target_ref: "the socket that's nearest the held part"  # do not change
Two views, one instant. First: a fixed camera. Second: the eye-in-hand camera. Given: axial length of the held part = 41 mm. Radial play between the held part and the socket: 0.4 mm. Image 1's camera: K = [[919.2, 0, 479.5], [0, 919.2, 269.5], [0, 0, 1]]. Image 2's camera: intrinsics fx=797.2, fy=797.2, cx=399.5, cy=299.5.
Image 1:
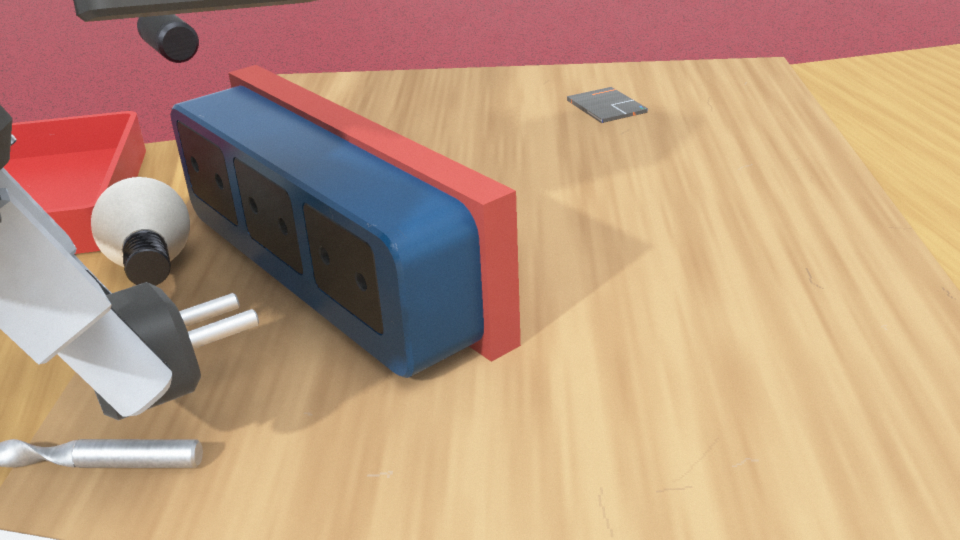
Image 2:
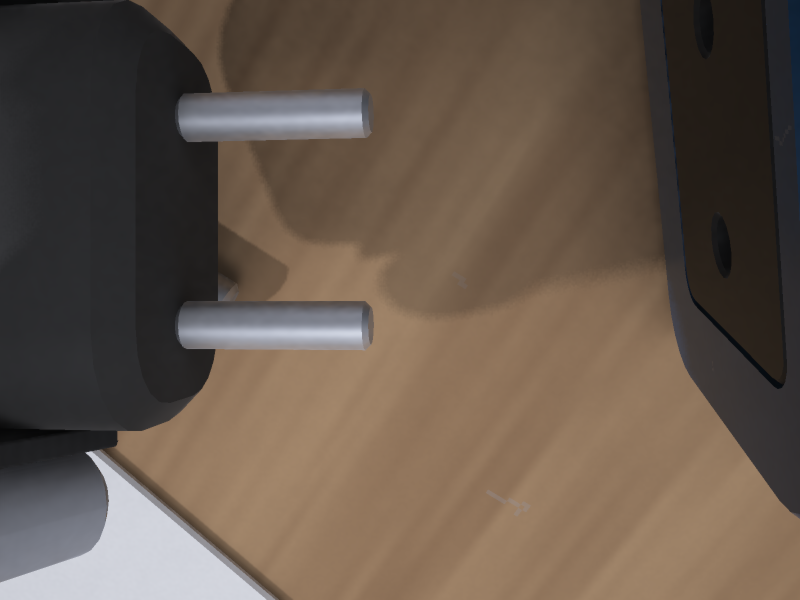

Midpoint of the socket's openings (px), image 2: [712, 137]
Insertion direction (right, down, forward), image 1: [0.77, -0.37, 0.52]

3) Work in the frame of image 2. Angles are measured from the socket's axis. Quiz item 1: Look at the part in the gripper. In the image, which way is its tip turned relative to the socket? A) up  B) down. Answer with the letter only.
B
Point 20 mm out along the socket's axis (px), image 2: [480, 176]

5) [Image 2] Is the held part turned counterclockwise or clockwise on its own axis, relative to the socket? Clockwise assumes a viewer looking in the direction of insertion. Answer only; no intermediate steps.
Counterclockwise
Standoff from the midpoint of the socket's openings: 30.1 mm

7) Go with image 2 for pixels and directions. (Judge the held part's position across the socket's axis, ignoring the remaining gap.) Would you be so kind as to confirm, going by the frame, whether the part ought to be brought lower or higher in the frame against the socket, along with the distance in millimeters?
Higher, 2.1 mm

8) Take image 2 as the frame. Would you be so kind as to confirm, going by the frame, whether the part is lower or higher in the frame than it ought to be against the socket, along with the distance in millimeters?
Lower, 2.1 mm
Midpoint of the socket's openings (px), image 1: [341, 268]
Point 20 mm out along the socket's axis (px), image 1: [278, 295]
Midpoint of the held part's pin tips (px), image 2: [371, 219]
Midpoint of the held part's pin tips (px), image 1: [246, 308]
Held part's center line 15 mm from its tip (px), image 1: [189, 328]

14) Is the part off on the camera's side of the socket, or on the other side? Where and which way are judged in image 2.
the camera's side

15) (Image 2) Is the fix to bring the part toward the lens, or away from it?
Away from the lens, 1.3 mm.
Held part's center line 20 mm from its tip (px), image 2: [156, 221]
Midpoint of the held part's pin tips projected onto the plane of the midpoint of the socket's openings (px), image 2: [719, 162]
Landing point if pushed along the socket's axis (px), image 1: [345, 265]

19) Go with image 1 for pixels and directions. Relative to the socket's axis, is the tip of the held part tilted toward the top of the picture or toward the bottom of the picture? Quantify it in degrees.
4 degrees down
